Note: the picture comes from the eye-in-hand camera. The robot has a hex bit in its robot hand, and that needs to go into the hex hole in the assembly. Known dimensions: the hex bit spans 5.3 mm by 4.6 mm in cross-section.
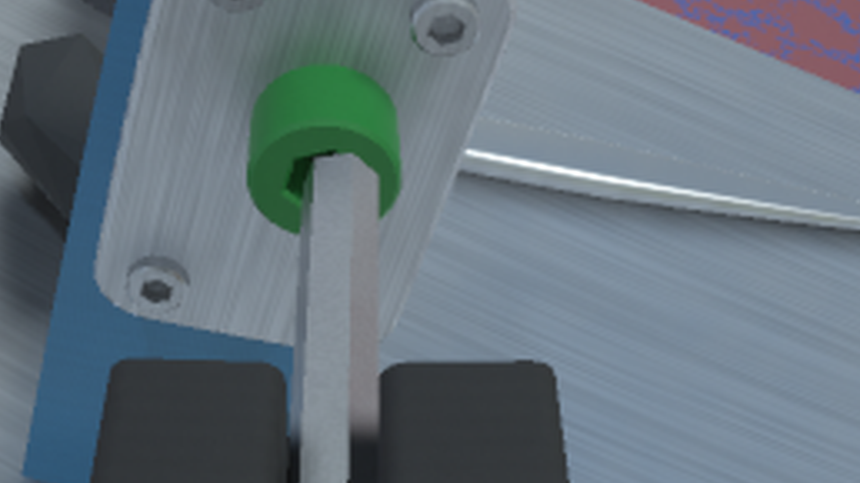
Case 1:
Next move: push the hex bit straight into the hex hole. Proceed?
No. Turn the hex bit 3 deg anticlockwise, as seen from its tail end. Shift the hex bit 1.2 mm to the left and 4.1 mm further from the camera. Then slide it straight in.
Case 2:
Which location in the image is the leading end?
(340, 177)
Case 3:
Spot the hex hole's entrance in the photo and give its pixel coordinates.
(324, 183)
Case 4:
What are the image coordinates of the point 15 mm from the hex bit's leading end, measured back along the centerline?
(336, 330)
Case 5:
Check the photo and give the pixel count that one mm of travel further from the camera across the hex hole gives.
10.4
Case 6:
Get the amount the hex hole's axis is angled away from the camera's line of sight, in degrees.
39
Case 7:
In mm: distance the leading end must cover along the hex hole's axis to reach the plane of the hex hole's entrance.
4.5 mm
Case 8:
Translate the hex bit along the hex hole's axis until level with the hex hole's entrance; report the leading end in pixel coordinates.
(339, 139)
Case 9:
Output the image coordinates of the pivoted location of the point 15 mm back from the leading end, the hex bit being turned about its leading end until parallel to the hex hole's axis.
(343, 326)
